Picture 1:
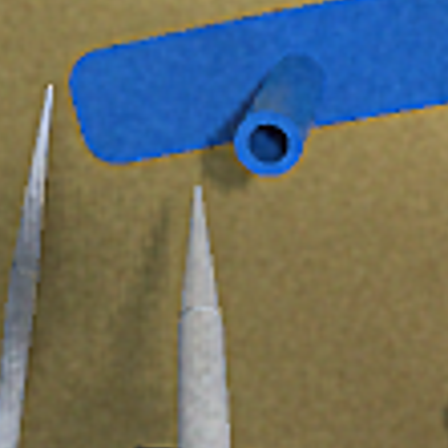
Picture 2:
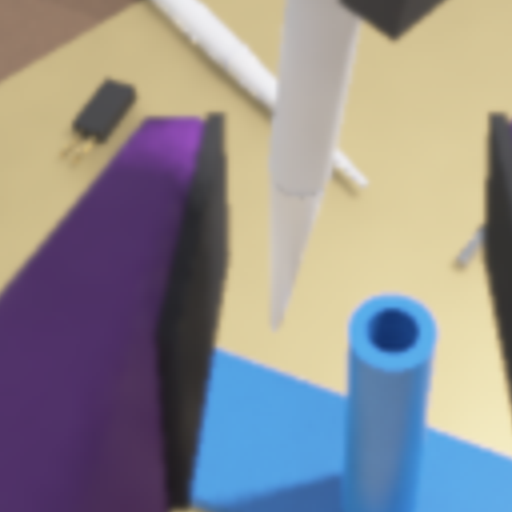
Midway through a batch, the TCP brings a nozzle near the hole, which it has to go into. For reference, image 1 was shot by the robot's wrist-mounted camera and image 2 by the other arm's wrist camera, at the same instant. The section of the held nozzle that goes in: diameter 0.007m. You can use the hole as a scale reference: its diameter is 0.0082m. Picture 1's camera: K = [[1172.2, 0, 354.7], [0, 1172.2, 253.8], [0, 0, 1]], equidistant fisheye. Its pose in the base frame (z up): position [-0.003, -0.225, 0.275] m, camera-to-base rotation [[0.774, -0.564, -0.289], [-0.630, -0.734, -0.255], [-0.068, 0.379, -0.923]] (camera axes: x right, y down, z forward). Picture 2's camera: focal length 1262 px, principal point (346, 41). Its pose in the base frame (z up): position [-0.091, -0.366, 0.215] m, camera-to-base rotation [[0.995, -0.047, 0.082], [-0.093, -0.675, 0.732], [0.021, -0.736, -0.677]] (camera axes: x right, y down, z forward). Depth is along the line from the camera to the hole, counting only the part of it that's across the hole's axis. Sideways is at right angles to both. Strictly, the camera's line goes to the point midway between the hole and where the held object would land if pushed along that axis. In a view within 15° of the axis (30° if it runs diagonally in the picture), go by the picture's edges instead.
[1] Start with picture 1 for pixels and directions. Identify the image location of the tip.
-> (197, 189)
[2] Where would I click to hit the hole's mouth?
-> (268, 143)
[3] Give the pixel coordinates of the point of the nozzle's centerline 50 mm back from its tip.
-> (200, 327)
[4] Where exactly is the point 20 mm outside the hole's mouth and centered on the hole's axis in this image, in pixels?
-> (253, 176)
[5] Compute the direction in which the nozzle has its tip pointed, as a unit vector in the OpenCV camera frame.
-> [-0.13, -0.50, 0.86]
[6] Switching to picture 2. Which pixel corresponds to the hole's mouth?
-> (392, 330)
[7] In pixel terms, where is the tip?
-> (275, 327)
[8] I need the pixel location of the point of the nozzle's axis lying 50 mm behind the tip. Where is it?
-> (300, 166)
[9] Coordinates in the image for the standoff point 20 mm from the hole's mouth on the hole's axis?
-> (399, 247)
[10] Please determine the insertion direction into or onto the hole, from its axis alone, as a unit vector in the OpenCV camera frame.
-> [-0.02, 0.74, 0.68]
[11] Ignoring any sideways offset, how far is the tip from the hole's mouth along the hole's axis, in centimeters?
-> 0.03 cm
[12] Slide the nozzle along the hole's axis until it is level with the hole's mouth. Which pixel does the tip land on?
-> (275, 328)
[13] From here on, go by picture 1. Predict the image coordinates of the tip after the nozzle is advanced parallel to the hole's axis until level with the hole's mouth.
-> (197, 188)
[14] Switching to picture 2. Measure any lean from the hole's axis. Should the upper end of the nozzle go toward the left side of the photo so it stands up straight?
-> Yes
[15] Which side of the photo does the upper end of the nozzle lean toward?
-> The right.
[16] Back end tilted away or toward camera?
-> toward
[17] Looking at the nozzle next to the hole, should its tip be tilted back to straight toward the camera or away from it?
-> Its tip should be tilted back toward the camera.
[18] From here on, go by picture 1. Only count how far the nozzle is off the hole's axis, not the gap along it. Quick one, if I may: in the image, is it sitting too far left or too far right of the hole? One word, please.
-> left
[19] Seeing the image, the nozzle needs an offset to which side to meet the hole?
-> The right
